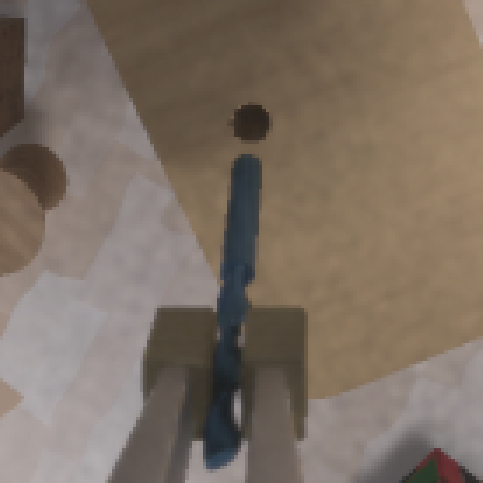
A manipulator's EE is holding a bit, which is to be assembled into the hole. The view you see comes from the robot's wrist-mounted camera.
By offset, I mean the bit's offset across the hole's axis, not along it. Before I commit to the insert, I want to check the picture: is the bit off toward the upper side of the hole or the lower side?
It's off toward the lower side in the picture.
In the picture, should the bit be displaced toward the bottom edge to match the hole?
No
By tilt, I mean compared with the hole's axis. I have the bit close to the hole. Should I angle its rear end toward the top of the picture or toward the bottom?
Top
